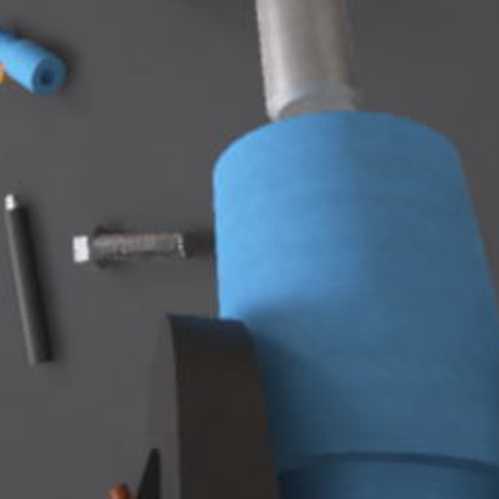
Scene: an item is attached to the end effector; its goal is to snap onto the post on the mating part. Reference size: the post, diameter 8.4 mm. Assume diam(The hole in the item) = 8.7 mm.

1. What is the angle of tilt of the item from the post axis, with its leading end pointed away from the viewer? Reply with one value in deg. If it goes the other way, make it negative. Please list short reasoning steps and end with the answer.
If it were straight, the item would be seen about 61° from end-on
It's seen about 61° from end-on
Its back end leans 61 - 61 = 0°
Answer: 0

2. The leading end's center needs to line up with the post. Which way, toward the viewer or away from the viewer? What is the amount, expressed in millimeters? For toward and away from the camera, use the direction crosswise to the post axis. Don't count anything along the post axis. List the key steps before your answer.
Leading end at (332,173), post at (315,115)
Gap along the axis ≈ 8.2 mm
Pushed straight on, it lands at (320,89)
Its miss has a component of 26.1 px toward the viewer
Scale that way ≈ 6.33 px/mm
Offset = 26.1 / 6.33 = 4.1 mm
Answer: 4.1 mm away
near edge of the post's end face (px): (312,94)
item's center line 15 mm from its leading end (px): (361,367)
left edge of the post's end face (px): (277,119)
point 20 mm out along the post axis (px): (347,341)
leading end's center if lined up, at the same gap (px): (327,198)
